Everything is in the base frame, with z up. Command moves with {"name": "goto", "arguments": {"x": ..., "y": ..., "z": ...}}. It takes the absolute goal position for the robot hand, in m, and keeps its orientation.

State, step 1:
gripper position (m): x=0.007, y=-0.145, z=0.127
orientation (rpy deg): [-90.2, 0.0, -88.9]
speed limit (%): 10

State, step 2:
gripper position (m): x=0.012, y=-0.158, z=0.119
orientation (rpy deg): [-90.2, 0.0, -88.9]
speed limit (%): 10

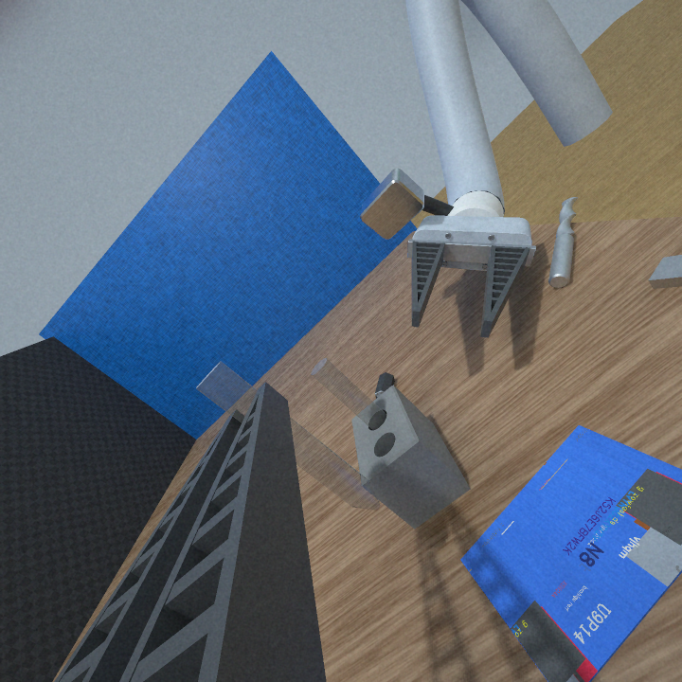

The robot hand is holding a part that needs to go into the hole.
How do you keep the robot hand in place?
{"name": "goto", "arguments": {"x": 0.012, "y": -0.158, "z": 0.119}}

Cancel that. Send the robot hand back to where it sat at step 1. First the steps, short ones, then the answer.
Now at x=0.012, y=-0.158, z=0.119
Move by x=-0.005, y=0.013, z=0.008
x: 0.012 - 0.005 = 0.007
y: -0.158 + 0.013 = -0.145
z: 0.119 + 0.008 = 0.127
Final answer: {"name": "goto", "arguments": {"x": 0.007, "y": -0.145, "z": 0.127}}
